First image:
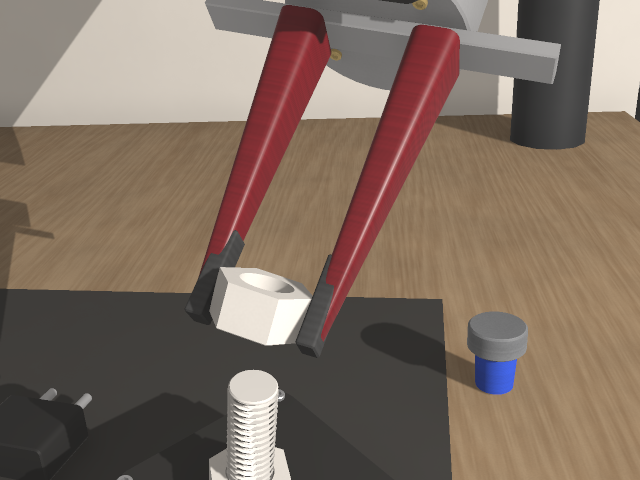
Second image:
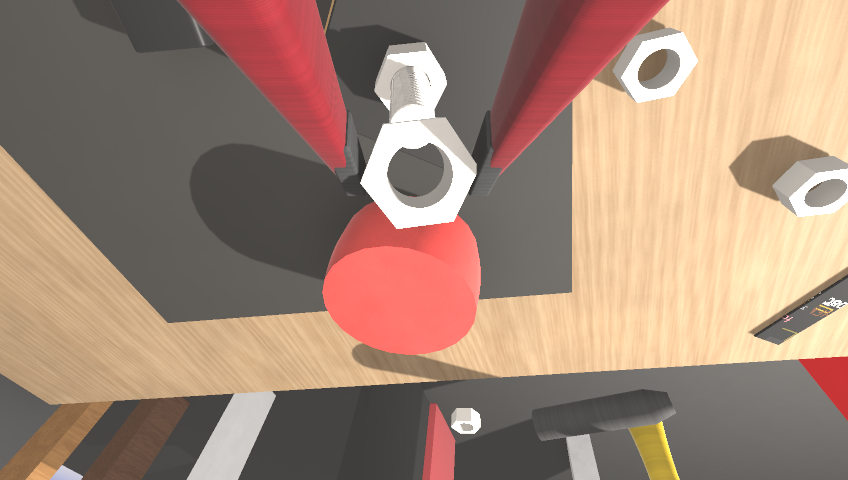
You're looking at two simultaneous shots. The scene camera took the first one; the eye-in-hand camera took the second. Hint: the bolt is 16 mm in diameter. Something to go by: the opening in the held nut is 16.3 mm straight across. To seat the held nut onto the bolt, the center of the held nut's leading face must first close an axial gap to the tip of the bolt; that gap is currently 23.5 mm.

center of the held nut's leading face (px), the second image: x=415, y=168
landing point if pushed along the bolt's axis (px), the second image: x=413, y=131
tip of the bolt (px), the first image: x=253, y=385
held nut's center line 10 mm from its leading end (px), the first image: x=263, y=294
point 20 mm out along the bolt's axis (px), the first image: x=255, y=333
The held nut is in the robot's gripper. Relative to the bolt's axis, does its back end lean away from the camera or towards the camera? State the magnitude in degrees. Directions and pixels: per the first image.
19 degrees away
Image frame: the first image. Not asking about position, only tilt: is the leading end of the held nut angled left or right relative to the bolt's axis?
left
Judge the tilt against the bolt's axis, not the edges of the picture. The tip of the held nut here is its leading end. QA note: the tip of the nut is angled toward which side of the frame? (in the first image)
Left
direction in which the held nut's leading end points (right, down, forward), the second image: [-0.08, -0.32, 0.94]
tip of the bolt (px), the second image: x=412, y=127
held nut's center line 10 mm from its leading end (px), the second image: x=418, y=173
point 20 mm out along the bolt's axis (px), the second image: x=413, y=158
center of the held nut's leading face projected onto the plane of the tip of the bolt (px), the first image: x=252, y=388
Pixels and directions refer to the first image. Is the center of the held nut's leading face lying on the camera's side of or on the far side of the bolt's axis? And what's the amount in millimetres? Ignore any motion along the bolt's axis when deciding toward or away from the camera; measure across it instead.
1.2 mm to the camera's side
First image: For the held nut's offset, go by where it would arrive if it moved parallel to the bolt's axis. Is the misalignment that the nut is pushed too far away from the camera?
No
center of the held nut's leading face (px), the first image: x=255, y=326
